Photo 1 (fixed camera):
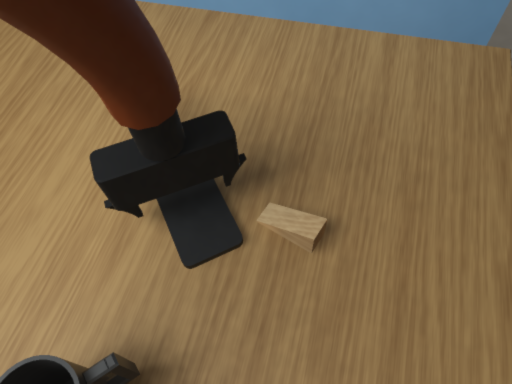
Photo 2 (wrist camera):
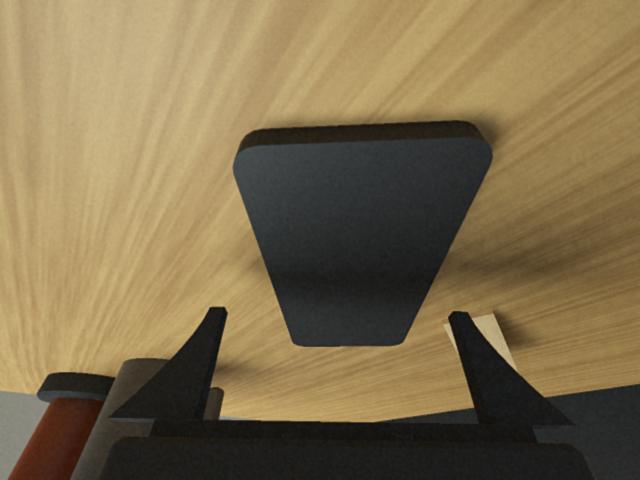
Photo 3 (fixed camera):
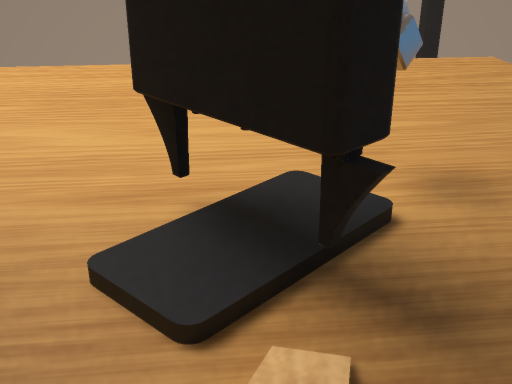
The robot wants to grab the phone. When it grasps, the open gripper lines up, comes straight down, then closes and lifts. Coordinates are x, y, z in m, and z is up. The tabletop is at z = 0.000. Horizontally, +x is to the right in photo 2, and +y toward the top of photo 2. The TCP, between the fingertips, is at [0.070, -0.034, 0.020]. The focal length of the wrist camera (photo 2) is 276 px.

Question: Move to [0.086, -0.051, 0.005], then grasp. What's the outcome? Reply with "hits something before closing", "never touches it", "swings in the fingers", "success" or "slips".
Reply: success
